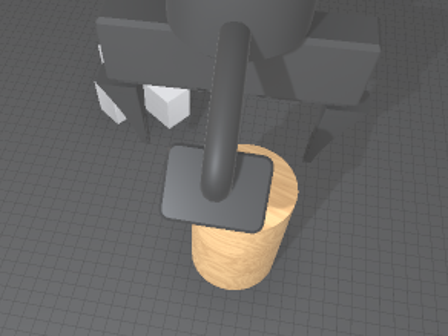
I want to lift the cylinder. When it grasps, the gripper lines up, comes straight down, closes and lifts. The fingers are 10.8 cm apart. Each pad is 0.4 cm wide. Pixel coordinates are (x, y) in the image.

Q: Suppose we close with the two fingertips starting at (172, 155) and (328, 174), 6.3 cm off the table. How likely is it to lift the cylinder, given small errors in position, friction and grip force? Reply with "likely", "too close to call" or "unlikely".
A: unlikely
